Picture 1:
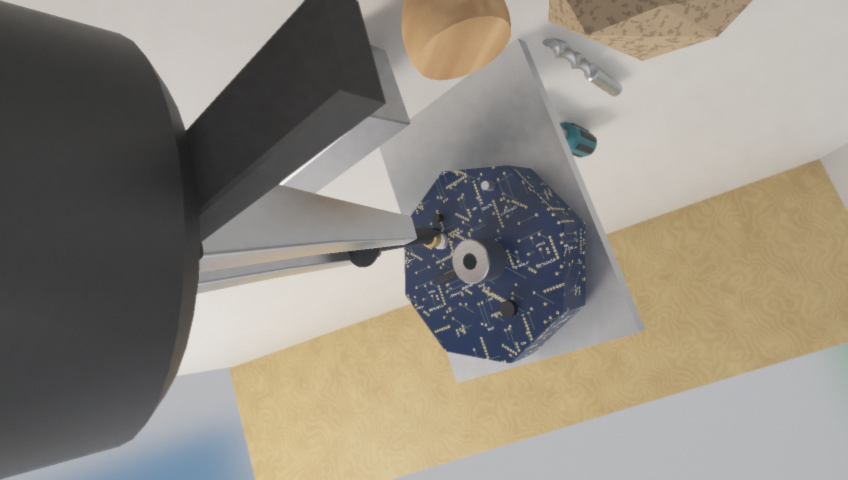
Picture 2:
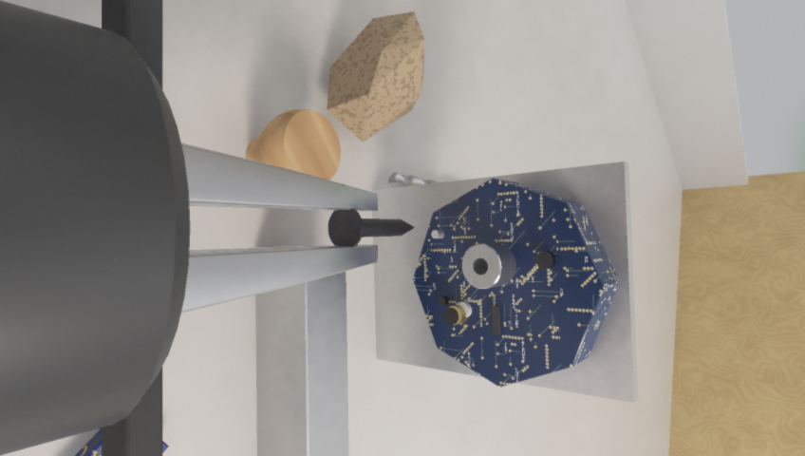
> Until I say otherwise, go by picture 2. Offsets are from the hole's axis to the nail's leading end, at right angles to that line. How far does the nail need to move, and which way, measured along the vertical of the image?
14 mm toward the bottom
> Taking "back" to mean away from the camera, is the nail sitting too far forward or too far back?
too far back
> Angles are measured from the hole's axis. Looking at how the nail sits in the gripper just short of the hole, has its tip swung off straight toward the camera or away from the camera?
Its tip has swung 4° away from the camera.
